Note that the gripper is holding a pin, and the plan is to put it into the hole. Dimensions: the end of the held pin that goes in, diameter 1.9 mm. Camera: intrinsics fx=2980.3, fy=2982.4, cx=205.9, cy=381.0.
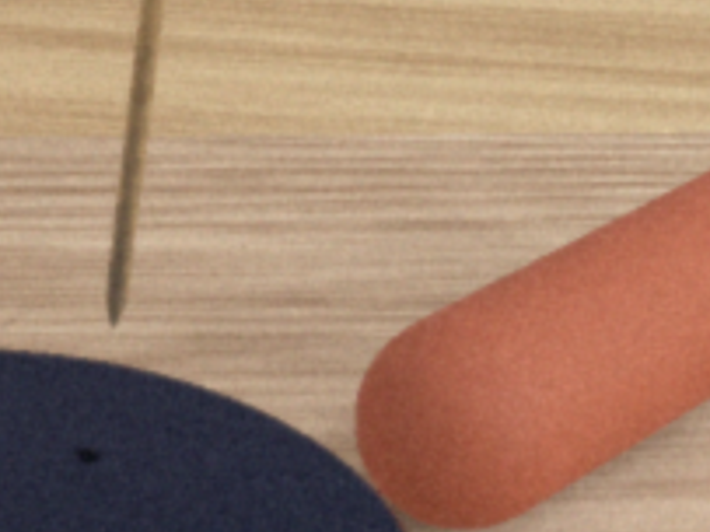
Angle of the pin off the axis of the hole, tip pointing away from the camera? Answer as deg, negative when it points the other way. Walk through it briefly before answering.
If it were straight, the pin would be seen about 62° from end-on
It's seen about 53° from end-on
Its top leans 62 - 53 = 9° nearer to the camera, so its tip points further from the camera
Answer: +9
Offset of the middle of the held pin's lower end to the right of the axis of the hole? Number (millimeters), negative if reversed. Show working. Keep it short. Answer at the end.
Tip at (112, 327), hole at (87, 455)
Gap along the axis ≈ 12.8 mm
Pushed straight in, it lands at (102, 463)
Its miss has a component of 15.9 px to the right
Scale that way ≈ 12.01 px/mm
Offset = 15.9 / 12.01 = 1.3 mm
Answer: +1.3
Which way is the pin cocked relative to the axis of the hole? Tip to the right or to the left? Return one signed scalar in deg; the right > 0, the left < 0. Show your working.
Tip at (112, 327)
20 mm back along its center line: (138, 122)
If it were straight, that would be at (129, 100)
The difference has a component of 9.6 px to the right
At about 12.93 px/mm, that's 9.6 / 12.93 = 0.7 mm
Its top leans asin(0.7 / 20) = 2° that way, so its tip points to the left
Answer: -2
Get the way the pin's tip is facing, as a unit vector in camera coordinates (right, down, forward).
[-0.12, 0.78, 0.62]
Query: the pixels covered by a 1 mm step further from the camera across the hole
6.0
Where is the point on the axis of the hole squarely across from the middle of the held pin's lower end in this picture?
(96, 319)
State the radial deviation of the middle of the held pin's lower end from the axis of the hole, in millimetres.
1.8 mm
